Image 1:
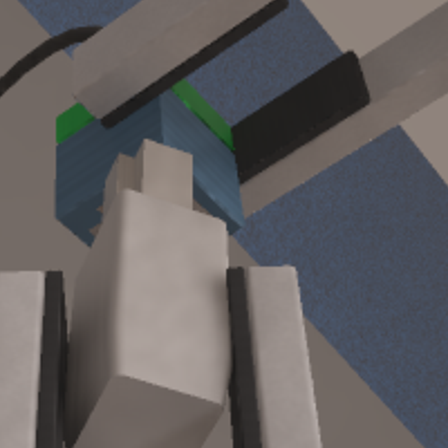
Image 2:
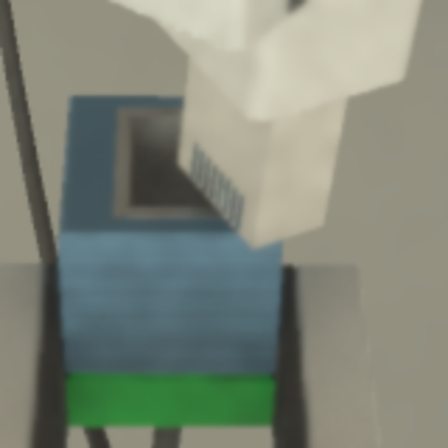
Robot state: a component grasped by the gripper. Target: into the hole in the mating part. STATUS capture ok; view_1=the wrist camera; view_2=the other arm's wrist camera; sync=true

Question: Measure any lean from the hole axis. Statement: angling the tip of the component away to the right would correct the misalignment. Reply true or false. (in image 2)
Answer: true
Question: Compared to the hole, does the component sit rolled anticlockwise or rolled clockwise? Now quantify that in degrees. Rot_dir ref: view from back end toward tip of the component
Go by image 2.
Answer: 30 degrees anticlockwise
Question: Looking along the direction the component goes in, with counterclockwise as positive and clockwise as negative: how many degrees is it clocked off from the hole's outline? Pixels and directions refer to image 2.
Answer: 30°
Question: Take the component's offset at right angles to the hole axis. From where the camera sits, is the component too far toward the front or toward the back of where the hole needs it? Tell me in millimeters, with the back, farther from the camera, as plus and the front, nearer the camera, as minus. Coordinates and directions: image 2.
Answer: -5 mm
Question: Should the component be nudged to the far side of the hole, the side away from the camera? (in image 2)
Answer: Yes
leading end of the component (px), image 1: (151, 179)
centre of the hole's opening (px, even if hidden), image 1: (150, 223)
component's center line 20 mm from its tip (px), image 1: (148, 279)
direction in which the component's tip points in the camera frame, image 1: [0.02, -0.62, 0.78]
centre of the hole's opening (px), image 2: (170, 160)
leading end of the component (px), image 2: (248, 196)
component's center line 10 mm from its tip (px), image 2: (263, 97)
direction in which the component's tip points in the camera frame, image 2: [-0.07, 0.77, 0.64]
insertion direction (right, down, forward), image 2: [0.01, 0.76, 0.65]
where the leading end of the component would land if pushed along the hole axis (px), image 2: (248, 201)
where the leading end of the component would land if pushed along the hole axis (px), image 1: (151, 176)
